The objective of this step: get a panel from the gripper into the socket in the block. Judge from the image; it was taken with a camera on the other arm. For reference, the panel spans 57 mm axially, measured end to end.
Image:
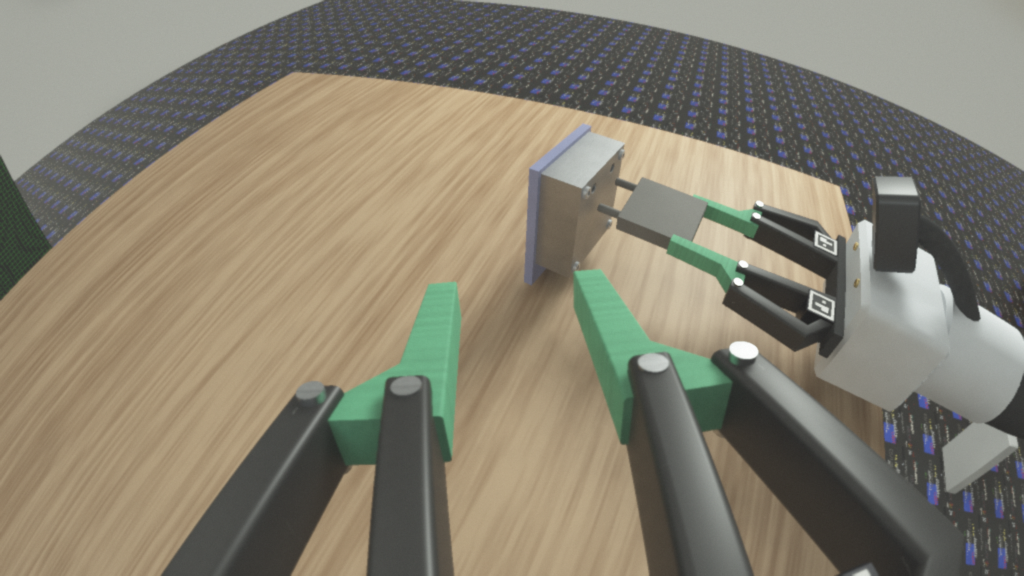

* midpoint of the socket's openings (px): (603, 177)
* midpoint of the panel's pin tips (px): (607, 193)
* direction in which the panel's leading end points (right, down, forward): [-0.85, -0.39, 0.34]
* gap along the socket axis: 1.8 mm
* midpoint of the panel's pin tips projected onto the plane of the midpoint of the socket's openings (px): (604, 192)
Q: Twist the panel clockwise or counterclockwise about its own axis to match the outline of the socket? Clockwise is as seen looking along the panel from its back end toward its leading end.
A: clockwise
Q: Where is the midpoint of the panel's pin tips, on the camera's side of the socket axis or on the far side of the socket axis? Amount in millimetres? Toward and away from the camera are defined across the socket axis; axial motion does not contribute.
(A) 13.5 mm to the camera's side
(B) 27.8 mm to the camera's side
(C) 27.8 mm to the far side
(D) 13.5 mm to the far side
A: D
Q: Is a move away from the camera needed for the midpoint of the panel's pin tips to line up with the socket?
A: no
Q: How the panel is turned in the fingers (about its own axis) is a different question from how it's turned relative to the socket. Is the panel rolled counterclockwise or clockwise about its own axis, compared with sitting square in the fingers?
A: counterclockwise
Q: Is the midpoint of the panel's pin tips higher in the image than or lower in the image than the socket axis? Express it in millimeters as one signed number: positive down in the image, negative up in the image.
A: 7.9
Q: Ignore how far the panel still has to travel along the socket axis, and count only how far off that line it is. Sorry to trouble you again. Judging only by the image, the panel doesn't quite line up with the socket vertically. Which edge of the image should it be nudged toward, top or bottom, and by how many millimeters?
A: Top, 7.9 mm
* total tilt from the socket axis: 1.4 degrees
